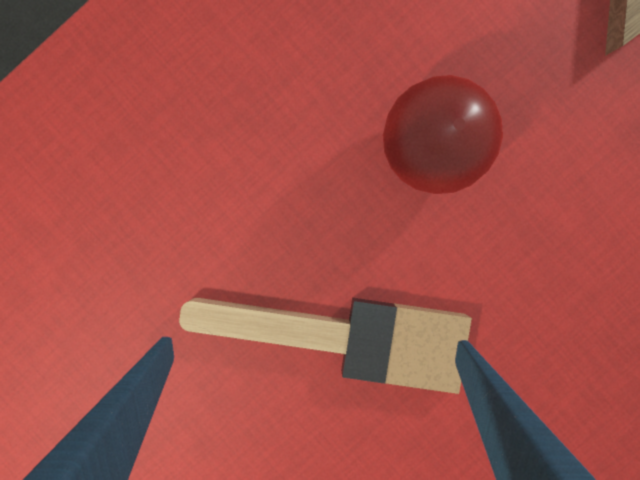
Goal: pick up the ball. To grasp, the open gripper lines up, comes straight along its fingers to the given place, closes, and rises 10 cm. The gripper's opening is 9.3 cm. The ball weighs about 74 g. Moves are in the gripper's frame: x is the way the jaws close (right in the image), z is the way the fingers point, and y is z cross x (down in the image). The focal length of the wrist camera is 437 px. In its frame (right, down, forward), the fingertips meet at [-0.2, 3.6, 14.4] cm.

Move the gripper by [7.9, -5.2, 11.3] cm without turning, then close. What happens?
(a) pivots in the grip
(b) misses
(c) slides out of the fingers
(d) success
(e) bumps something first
d
